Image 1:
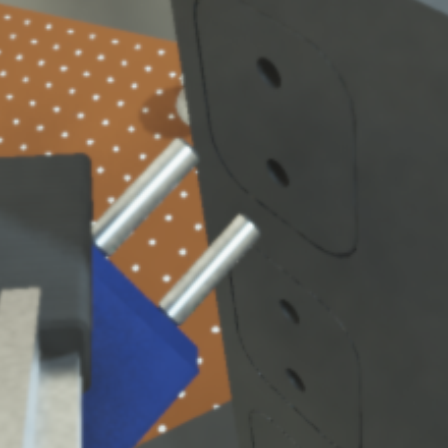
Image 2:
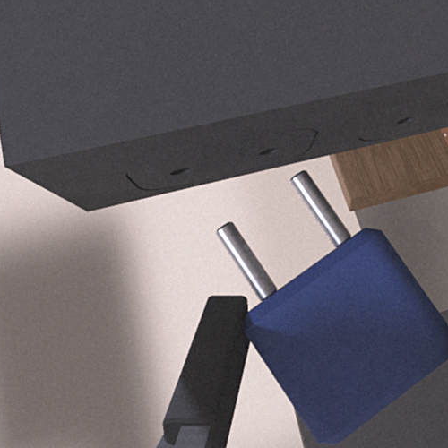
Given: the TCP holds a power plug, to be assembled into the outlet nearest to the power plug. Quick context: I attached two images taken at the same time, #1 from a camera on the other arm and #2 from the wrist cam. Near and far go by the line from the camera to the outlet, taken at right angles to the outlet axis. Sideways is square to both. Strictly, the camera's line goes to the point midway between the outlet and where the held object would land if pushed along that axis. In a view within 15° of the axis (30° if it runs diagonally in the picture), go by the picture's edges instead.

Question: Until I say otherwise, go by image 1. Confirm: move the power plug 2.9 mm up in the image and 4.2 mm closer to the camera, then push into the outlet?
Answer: No. Tilt the power plug's tail end 12° up in the image and 17° closer to the camera, pivoting on its tip. Roll it 9° clockwise, as seen from its tail end. Then make that move, and push it straight in.

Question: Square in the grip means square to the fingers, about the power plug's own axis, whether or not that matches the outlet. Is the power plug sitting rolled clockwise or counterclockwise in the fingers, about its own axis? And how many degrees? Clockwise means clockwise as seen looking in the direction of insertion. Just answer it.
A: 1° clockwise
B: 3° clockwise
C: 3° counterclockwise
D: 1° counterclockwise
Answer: B
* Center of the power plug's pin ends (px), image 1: (222, 186)
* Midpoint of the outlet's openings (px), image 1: (273, 125)
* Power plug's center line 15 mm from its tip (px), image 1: (147, 268)
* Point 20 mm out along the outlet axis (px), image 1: (162, 201)
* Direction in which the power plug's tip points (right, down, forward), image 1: [0.68, -0.69, 0.25]
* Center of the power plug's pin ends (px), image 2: (260, 200)
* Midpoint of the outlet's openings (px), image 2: (226, 161)
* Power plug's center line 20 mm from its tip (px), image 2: (313, 278)
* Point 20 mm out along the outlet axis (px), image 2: (247, 253)
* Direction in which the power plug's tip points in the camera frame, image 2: [-0.58, -0.81, 0.11]
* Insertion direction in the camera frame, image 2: [-0.26, -0.94, 0.21]
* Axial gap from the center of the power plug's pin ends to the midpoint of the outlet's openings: 9.9 mm
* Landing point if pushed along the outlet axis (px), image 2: (249, 156)
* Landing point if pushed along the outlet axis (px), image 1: (273, 150)
